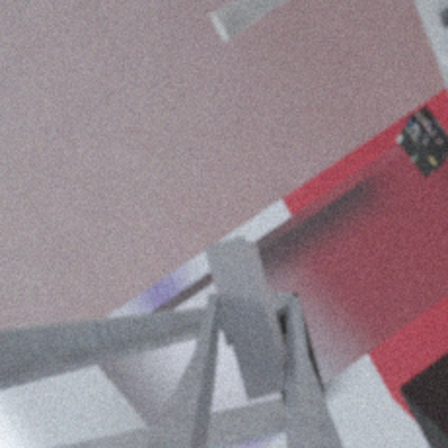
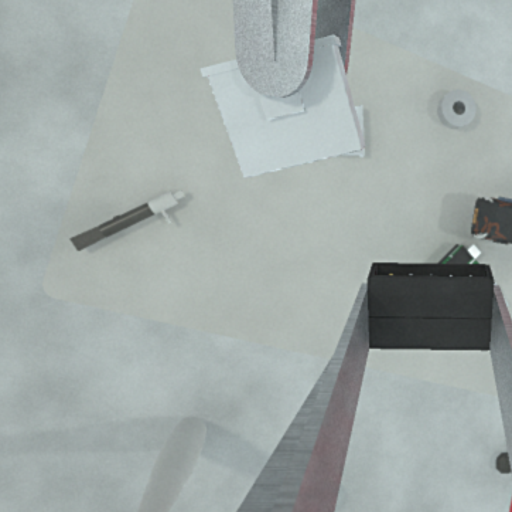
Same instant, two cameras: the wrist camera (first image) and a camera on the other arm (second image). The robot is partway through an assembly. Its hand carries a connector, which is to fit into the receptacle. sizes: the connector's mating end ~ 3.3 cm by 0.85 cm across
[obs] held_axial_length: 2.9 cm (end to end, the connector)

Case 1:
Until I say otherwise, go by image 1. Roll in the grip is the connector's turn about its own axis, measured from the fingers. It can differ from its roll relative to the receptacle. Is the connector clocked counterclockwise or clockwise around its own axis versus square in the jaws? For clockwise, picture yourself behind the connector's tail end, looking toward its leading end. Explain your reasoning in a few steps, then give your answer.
Across its leading end, its midline runs from (239, 245) to (274, 368)
Square in the fingers, that would run from (260, 242) to (253, 370)
So it's rolled about 19° counterclockwise
=> Counterclockwise
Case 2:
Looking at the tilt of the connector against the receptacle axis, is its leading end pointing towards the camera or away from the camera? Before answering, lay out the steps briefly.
Leading end at (256, 306)
20 mm back along its center line: (249, 313)
If it were straight, that would be at (253, 335)
The difference has a component of 20.0 px towards the camera
At about 4.14 px/mm, that's 20.0 / 4.14 = 4.8 mm
Its tail end leans asin(4.8 / 20) = 14° that way, so its leading end points away from the camera
=> Away
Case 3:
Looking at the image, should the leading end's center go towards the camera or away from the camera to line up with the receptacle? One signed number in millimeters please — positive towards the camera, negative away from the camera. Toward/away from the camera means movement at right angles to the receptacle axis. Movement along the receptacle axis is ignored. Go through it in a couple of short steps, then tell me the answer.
Image 1: leading end at (256, 306), receptacle at (295, 373)
Image 2: leading end at (306, 162), receptacle at (430, 270)
Let g be the gap along the axis, d the offset away from image 1's camera, and s the offset to the right in image 1
s ≈ -11.3 mm
In image 1 it looks -17.2 mm out along the axis: 0.41 g + 0.91 d + 0.06 s = -17.2
In image 2 it looks 28.9 mm out along the axis: 0.92 g - 0.11 d + 0.37 s = 28.9
Solving: g = 32.1 mm, d = -32.6 mm
=> -32.6
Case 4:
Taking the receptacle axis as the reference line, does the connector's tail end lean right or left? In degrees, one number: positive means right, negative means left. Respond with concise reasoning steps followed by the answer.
Leading end at (256, 306)
20 mm back along its center line: (249, 313)
If it were straight, that would be at (253, 335)
The difference has a component of 4.2 px left
At about 4.38 px/mm, that's 4.2 / 4.38 = 1.0 mm
Its tail end leans asin(1.0 / 20) = 3° that way, so its leading end points right
=> -3
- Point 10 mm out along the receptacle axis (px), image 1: (295, 387)
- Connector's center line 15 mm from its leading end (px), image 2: (288, 106)
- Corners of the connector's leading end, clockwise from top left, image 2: (243, 178), (253, 173), (366, 146), (362, 150)
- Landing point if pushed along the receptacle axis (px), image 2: (313, 270)
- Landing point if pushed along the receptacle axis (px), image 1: (260, 272)
